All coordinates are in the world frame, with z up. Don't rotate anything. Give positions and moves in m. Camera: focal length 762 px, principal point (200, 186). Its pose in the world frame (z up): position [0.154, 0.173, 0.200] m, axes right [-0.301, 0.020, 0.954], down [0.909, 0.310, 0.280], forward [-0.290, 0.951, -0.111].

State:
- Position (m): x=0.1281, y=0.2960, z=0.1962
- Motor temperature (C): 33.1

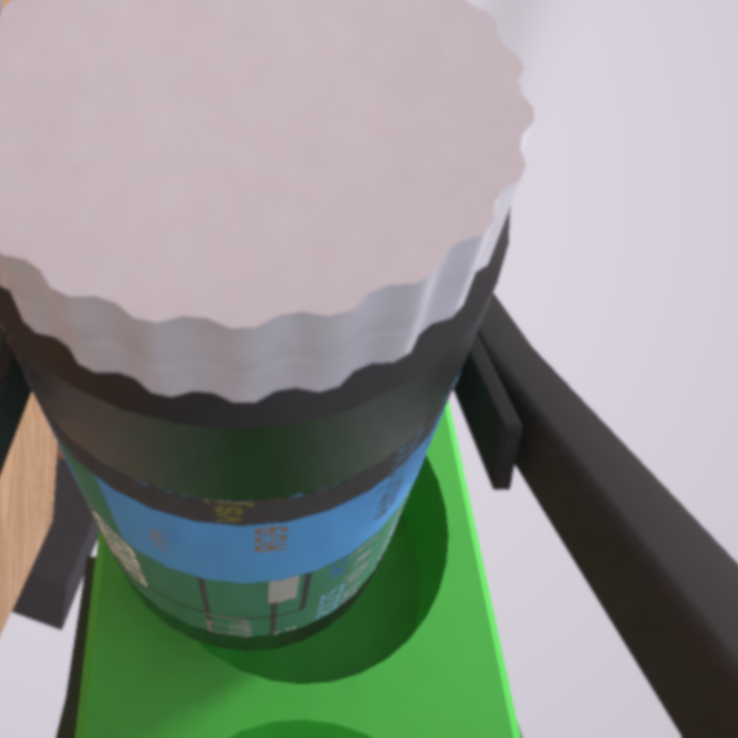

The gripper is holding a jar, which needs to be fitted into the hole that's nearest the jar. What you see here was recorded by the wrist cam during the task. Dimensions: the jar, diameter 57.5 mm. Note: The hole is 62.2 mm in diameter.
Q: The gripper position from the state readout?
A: x=0.1281, y=0.2960, z=0.1962

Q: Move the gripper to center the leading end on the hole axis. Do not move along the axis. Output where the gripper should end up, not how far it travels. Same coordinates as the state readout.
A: x=0.1272, y=0.2948, z=0.2057
